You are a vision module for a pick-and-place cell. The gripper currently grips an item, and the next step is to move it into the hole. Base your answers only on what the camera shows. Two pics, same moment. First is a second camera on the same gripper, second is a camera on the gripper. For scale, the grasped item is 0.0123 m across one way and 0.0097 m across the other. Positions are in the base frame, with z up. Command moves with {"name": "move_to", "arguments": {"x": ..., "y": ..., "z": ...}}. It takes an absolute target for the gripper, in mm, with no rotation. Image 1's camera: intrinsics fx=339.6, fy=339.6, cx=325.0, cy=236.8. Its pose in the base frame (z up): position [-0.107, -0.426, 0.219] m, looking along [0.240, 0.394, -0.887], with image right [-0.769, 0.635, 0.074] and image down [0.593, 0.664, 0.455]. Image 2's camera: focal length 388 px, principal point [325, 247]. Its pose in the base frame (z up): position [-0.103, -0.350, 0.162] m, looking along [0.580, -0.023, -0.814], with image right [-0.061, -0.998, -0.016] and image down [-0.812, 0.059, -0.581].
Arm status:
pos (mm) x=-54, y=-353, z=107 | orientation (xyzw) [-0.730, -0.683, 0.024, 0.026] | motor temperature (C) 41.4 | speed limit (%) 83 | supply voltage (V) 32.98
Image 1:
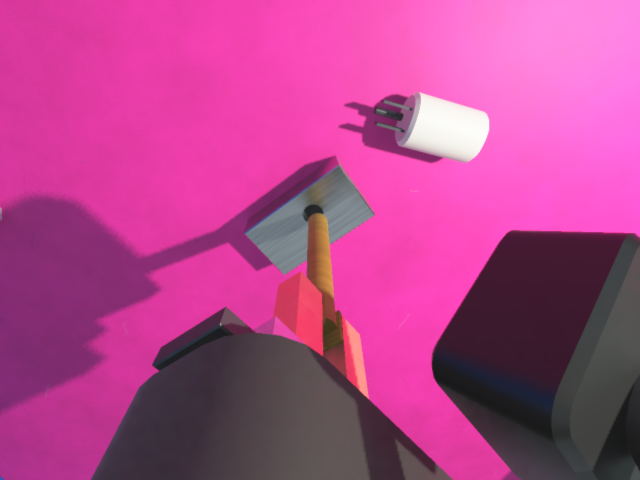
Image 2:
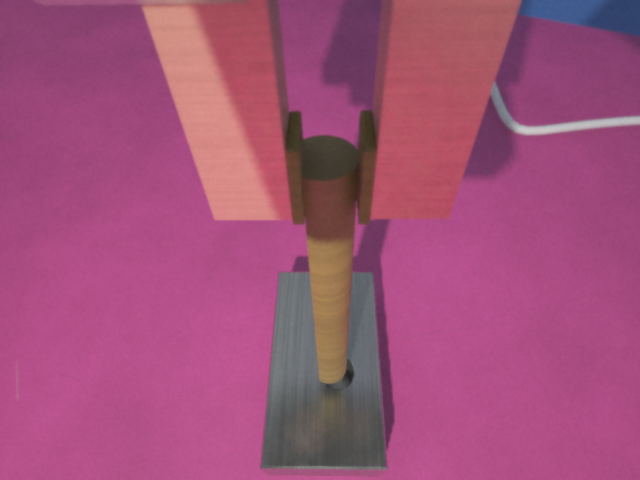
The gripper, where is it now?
x=-54, y=-353, z=107

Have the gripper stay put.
{"name": "move_to", "arguments": {"x": -54, "y": -353, "z": 107}}

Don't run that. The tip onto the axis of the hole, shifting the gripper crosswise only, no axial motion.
{"name": "move_to", "arguments": {"x": -53, "y": -356, "z": 107}}
